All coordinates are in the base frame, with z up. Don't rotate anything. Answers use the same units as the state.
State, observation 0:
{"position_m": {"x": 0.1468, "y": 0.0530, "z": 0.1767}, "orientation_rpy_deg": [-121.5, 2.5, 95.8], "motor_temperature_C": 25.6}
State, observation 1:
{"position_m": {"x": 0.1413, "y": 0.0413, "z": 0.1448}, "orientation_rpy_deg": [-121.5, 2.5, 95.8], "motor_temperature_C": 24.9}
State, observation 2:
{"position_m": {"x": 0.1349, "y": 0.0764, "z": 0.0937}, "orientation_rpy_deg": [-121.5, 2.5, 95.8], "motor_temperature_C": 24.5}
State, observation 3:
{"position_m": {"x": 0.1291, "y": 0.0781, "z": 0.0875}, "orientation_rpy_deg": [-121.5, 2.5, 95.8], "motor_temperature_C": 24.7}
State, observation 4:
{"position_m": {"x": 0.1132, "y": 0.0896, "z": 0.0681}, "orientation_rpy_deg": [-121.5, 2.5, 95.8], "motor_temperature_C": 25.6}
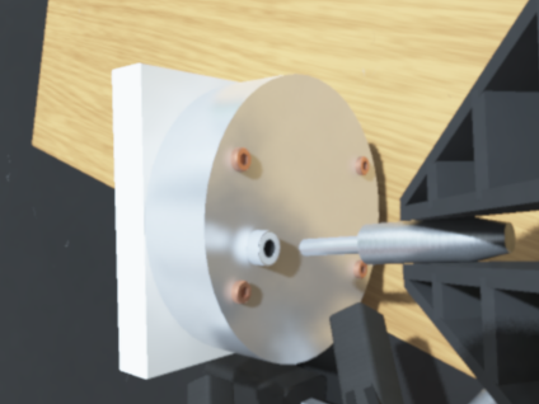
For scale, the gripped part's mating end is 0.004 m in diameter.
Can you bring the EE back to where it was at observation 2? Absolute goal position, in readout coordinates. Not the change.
{"x": 0.1349, "y": 0.0764, "z": 0.0937}
